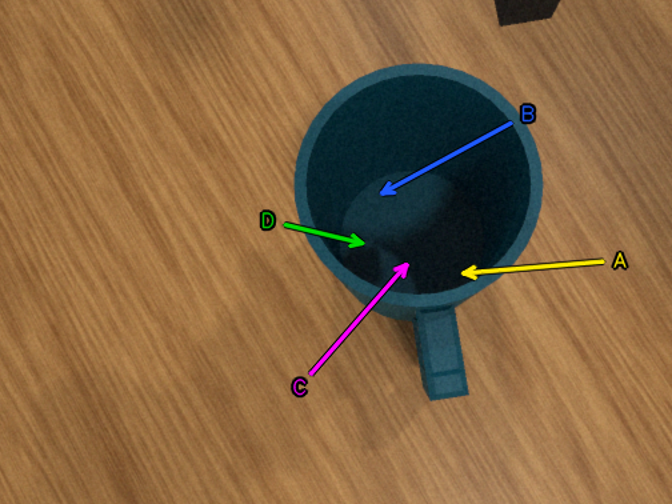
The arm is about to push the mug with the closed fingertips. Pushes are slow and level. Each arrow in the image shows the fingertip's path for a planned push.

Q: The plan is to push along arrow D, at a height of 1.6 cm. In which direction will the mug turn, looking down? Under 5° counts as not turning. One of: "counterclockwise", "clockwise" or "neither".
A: neither
